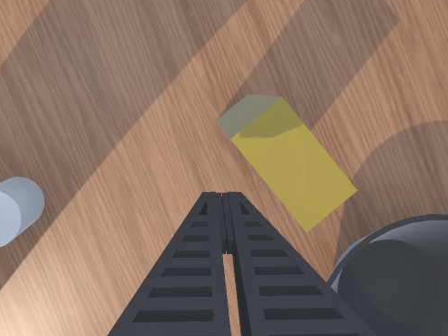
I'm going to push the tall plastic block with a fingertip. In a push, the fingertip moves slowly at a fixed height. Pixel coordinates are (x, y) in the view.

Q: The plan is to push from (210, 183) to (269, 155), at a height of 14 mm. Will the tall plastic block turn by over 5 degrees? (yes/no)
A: yes
